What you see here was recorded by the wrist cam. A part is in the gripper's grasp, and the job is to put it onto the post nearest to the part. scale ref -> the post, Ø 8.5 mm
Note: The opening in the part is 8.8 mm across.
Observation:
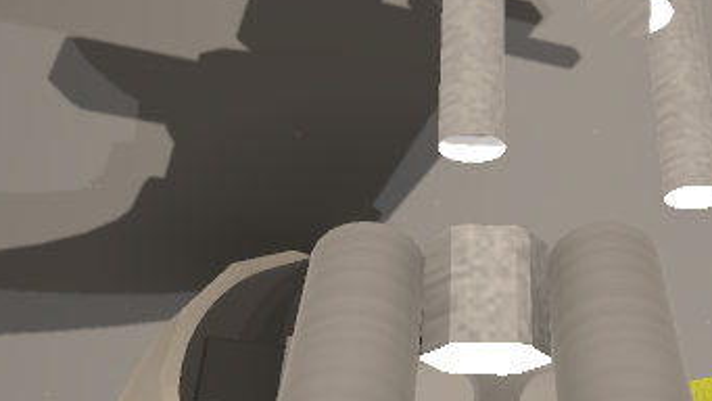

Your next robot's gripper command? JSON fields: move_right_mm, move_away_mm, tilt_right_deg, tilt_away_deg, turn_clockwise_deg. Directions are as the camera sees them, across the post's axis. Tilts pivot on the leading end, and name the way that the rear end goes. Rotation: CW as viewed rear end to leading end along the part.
{"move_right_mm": -1.8, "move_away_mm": -0.7, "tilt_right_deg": 0, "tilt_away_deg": 0, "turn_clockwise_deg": 0}
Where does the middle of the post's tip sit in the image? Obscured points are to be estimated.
[472, 148]
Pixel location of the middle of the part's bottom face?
[486, 243]
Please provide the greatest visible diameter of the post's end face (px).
67 px
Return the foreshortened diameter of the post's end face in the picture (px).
29 px
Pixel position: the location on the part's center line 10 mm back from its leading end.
[486, 329]
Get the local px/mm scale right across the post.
8.0
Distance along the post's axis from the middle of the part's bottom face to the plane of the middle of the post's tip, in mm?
12.0 mm
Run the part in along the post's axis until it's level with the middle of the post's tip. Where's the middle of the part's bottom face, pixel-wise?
[486, 150]
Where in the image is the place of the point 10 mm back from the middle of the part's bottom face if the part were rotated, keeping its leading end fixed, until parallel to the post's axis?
[486, 329]
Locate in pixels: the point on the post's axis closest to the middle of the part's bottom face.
[471, 241]
